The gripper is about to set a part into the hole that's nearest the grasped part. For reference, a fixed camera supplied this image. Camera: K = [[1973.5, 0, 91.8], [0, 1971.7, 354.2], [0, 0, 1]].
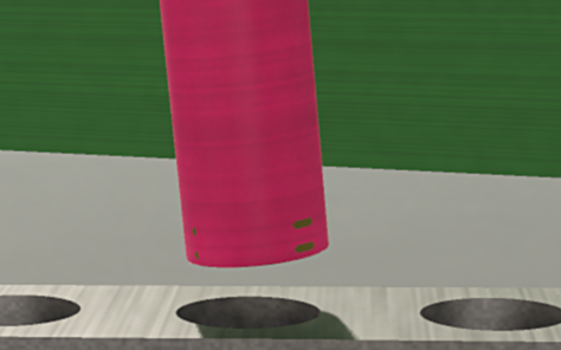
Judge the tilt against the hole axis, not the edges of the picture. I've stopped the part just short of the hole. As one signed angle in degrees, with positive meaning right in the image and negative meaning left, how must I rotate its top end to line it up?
5°
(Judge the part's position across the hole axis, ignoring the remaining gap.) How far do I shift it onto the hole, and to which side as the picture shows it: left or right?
1.4 mm to the left
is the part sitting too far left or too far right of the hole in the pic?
too far right
